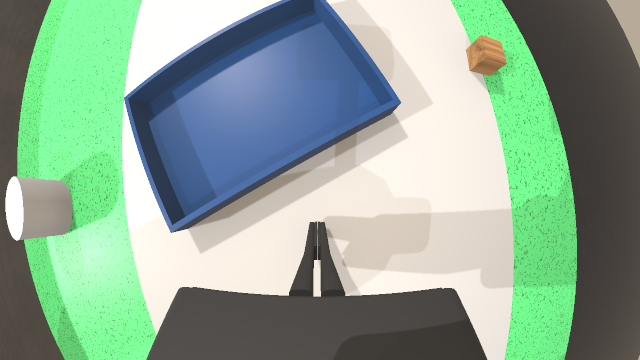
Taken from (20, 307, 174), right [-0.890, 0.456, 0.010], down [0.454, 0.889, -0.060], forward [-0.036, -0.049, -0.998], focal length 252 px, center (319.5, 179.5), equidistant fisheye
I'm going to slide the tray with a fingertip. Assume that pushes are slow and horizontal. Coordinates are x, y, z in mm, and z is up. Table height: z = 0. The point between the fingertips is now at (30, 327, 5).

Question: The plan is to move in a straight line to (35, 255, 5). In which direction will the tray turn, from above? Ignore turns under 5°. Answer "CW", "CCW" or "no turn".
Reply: no turn

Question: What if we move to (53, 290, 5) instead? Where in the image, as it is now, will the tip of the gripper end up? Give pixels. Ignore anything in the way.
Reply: (262, 194)

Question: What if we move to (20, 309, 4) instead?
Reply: (318, 197)
